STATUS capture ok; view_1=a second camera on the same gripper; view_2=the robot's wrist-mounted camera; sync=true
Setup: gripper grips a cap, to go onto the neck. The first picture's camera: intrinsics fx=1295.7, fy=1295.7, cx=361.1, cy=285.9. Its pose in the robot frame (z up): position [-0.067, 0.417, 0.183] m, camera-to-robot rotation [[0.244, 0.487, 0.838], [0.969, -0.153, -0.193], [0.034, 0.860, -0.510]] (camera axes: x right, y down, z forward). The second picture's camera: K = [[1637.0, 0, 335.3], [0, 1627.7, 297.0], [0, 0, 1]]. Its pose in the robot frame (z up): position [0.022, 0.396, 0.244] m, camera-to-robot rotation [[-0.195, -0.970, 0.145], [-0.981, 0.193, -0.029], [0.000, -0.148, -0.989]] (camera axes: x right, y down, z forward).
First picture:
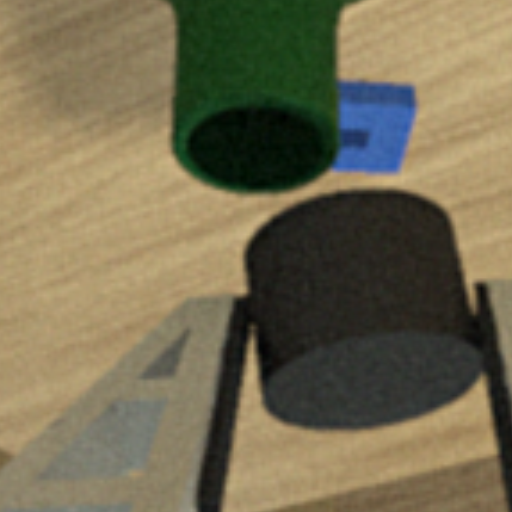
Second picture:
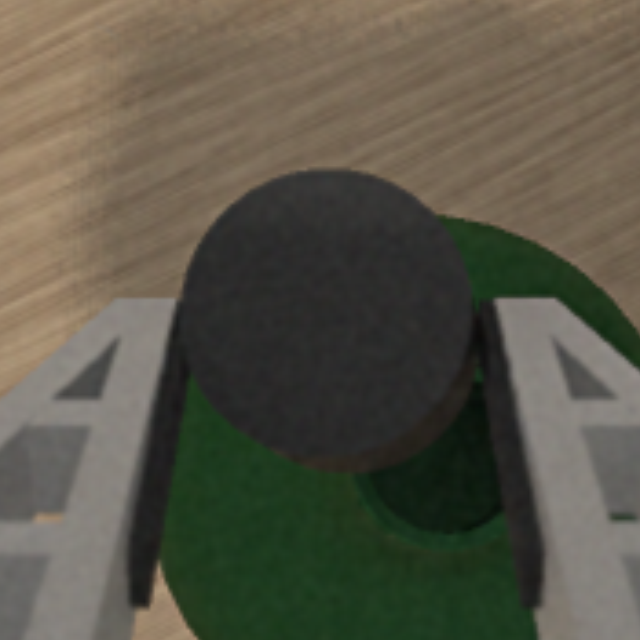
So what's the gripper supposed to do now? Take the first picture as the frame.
Swing the cap's back end 7 deg left, pivoting on its leading end. Move the cap 9 mm left and 8 mm to the near side. Then push it straight on.
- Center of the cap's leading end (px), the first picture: (348, 245)
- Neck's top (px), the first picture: (256, 149)
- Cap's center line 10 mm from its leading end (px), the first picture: (364, 336)
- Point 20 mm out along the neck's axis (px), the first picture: (254, 336)
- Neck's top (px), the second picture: (446, 453)
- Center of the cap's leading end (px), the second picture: (348, 343)
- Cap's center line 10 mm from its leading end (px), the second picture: (332, 322)
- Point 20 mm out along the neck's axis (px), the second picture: (465, 438)
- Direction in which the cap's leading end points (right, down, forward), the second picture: [0.12, 0.18, 0.98]
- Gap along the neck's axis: 6 mm
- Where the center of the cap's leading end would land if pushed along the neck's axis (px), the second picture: (347, 352)
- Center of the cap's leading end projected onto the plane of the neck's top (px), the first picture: (346, 195)

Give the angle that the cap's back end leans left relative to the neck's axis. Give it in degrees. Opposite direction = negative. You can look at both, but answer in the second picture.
7

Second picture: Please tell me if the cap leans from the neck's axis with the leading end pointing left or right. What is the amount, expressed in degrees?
7 deg right
